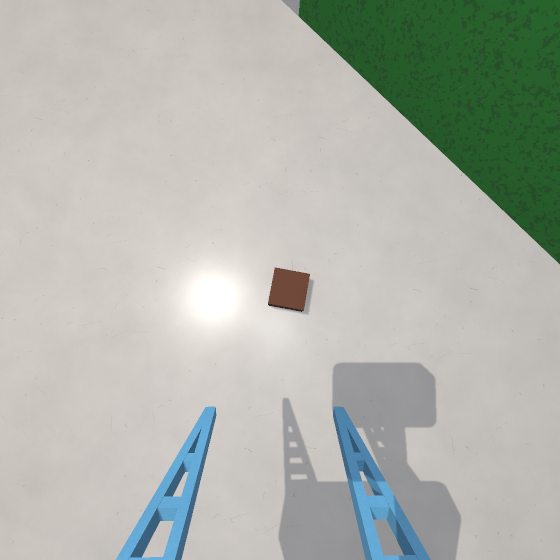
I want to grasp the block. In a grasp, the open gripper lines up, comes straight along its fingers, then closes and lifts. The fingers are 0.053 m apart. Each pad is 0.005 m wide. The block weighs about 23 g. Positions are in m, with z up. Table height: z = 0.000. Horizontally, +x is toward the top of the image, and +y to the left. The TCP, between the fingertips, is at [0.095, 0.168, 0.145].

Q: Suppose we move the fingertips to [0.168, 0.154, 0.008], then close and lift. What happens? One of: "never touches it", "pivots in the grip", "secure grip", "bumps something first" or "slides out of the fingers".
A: secure grip
